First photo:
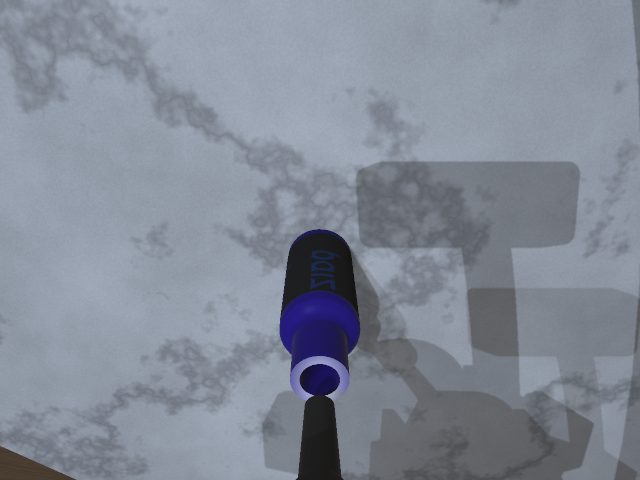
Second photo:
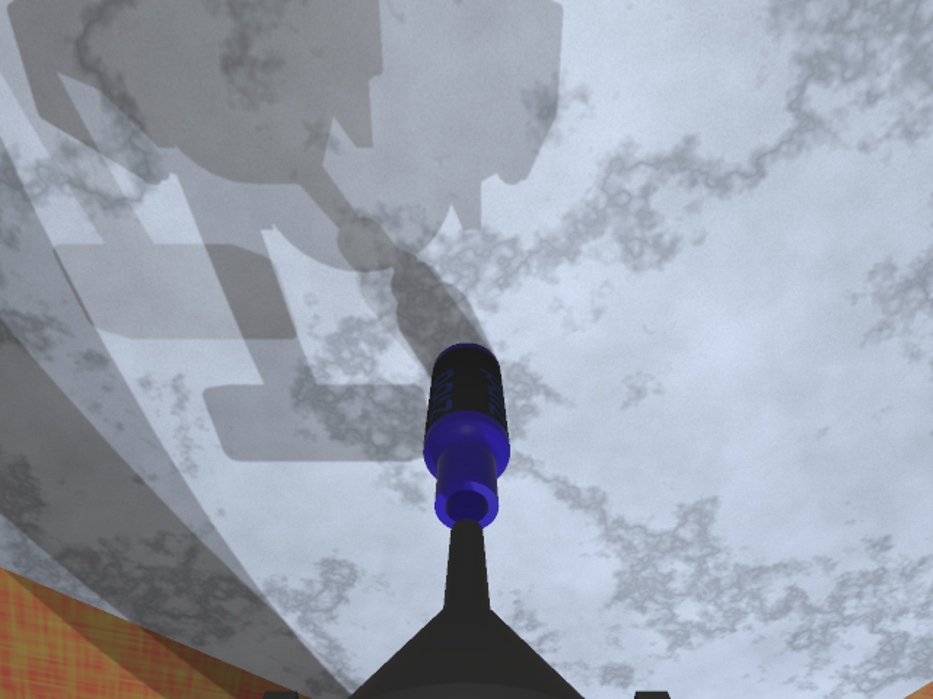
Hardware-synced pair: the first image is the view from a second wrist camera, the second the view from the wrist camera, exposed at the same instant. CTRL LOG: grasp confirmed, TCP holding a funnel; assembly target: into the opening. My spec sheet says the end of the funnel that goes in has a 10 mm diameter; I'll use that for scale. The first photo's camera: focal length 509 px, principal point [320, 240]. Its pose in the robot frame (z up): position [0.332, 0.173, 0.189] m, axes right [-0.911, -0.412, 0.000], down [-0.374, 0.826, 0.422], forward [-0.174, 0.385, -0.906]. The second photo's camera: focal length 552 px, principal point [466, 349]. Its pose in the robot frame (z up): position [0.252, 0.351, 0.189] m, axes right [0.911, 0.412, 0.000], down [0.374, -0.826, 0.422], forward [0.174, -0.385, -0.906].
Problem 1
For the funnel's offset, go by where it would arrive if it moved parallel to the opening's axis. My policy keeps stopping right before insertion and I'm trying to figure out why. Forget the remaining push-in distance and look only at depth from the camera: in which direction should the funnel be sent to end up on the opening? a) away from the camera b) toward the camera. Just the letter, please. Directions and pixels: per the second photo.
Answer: a

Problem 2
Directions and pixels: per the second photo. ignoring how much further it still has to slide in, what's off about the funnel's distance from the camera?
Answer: it's too close

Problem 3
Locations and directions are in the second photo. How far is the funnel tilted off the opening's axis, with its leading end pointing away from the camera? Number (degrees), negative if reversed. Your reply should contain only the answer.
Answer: 0

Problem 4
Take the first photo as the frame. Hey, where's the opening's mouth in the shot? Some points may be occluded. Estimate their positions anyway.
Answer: [319, 380]

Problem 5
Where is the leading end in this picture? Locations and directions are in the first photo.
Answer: [319, 406]

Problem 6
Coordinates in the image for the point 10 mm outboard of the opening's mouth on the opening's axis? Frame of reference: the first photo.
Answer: [319, 405]

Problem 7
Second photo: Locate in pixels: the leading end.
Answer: [466, 531]

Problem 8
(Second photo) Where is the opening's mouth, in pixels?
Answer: [466, 507]

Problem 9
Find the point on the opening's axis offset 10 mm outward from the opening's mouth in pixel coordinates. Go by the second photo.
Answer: [466, 535]

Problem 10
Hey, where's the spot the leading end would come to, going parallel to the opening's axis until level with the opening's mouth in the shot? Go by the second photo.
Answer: [466, 505]

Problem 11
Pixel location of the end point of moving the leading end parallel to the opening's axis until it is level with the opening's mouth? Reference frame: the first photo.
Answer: [319, 382]
